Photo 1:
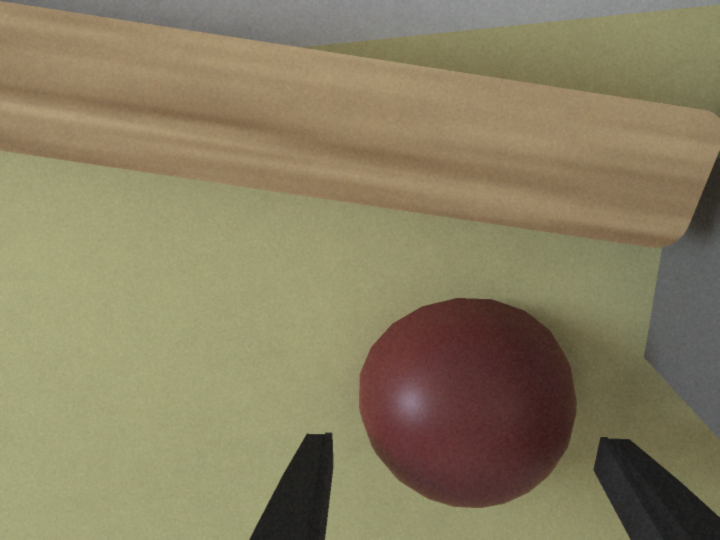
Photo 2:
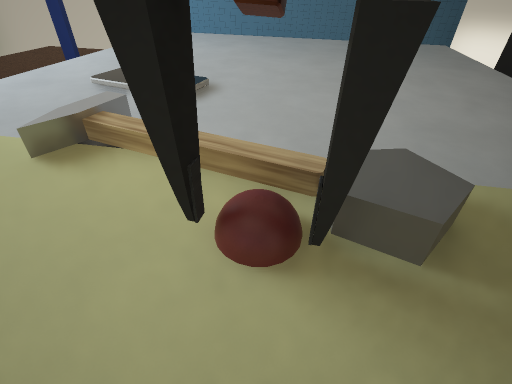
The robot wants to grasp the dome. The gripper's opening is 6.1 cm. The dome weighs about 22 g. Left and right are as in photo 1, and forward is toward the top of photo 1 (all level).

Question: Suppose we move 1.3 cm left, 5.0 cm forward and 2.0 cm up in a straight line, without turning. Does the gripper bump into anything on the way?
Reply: No.
